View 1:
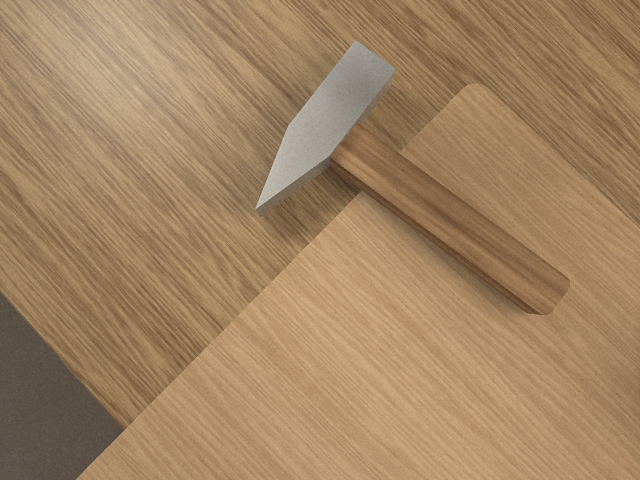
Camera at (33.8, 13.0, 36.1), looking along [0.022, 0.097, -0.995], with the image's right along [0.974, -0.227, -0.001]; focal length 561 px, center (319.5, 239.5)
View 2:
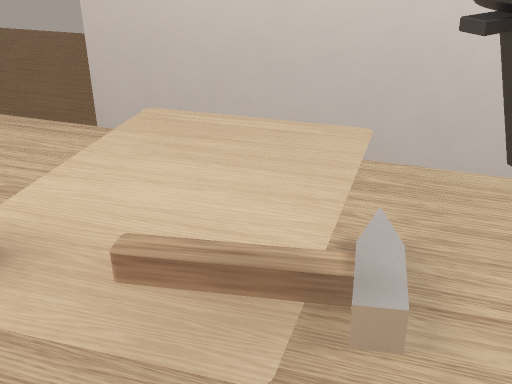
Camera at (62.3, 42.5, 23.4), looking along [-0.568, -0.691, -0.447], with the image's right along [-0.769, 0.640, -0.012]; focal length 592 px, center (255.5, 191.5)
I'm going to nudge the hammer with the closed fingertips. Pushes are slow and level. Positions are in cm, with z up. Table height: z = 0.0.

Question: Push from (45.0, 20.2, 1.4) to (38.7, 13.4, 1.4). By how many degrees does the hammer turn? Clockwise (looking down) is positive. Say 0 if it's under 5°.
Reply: 38
